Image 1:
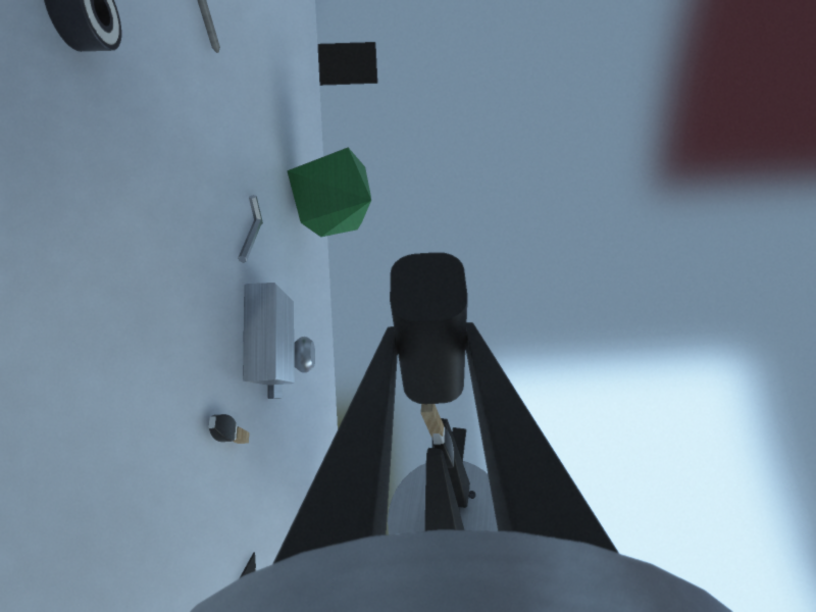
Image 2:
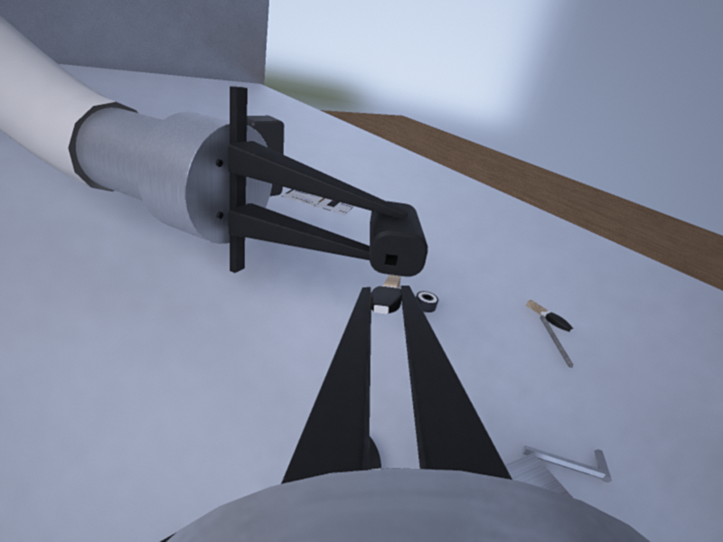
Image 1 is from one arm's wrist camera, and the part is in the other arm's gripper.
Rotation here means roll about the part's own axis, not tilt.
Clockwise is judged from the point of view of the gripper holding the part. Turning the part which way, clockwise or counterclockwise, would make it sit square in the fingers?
counterclockwise
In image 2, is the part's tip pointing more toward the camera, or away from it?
away
